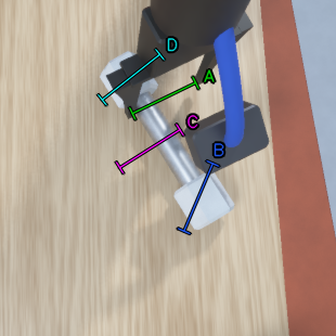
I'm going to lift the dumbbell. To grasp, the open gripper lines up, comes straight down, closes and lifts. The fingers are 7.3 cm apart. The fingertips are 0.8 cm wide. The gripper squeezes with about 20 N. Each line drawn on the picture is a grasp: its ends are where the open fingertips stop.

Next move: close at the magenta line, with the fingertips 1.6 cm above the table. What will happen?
It's held firmly, and lifts cleanly.
